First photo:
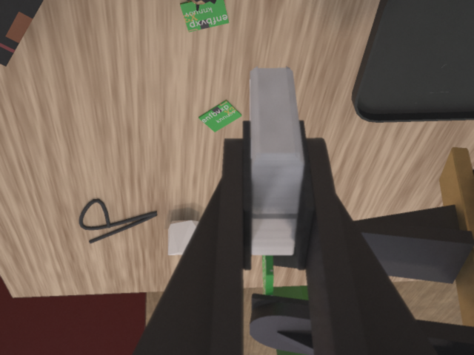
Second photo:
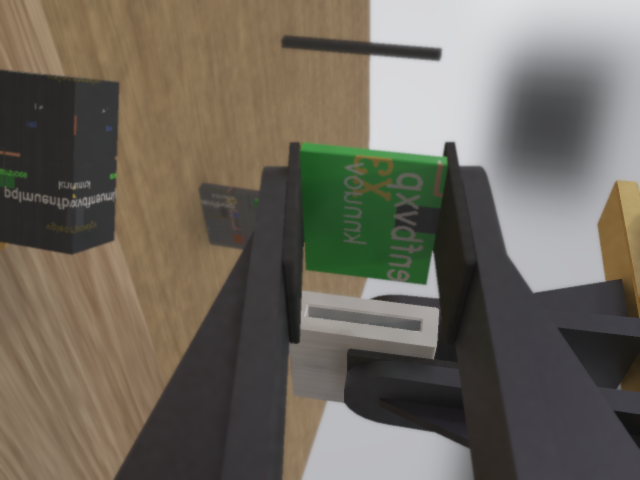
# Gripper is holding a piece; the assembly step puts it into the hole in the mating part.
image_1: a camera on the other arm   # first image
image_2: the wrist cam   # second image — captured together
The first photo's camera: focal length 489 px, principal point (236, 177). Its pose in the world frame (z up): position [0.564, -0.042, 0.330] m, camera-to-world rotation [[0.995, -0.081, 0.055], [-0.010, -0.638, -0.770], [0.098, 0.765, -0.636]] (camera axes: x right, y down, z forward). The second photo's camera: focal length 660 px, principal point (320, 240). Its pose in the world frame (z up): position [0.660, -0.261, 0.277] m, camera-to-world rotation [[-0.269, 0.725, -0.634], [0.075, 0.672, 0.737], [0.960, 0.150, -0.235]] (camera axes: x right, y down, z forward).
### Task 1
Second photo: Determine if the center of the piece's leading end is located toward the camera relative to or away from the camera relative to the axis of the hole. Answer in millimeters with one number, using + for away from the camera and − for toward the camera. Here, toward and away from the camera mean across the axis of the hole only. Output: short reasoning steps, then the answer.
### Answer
The second photo: leading end at (366, 274), hole at (363, 317)
The first photo: leading end at (268, 238), hole at (269, 203)
Let g be the gap along the axis, d the offset away from the second photo's camera, and s the offset to the right in the second photo
s ≈ 0.0 mm
In the second photo it looks 8.6 mm out along the axis: 0.57 g + 0.82 d = 8.6
In the first photo it looks 0.1 mm across the axis (right is positive): -1.0 d = 0.1
Solving: g = 15.2 mm, d = -0.1 mm
Final answer: -0.1

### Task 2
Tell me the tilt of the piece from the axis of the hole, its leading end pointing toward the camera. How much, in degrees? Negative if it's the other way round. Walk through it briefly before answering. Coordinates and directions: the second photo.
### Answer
Leading end at (366, 274)
30 mm back along its center line: (372, 162)
If it were straight, that would be at (373, 160)
The difference has a component of 1.5 px toward the camera
At about 4.08 px/mm, that's 1.5 / 4.08 = 0.4 mm
Its back end leans asin(0.4 / 30) = 1° that way, so its leading end points away from the camera
Final answer: -1

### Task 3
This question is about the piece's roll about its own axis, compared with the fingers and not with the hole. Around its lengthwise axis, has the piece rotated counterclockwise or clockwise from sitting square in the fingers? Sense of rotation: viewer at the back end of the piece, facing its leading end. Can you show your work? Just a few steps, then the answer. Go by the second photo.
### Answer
Across its leading end, its midline runs from (306, 266) to (426, 281)
Square in the fingers, that would run from (305, 274) to (426, 274)
So it's rolled about 9° clockwise
Final answer: clockwise
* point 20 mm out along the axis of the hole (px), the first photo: (267, 248)
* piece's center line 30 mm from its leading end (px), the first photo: (266, 292)
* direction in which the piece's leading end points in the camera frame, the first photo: [-0.03, -0.69, -0.73]
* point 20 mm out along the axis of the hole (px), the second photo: (367, 258)
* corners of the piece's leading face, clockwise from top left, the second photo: (307, 262), (427, 277), (426, 285), (305, 270)
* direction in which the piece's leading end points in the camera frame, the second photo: [0.02, 0.65, 0.76]
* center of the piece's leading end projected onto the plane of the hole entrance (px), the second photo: (363, 317)
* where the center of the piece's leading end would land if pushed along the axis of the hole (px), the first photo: (270, 203)
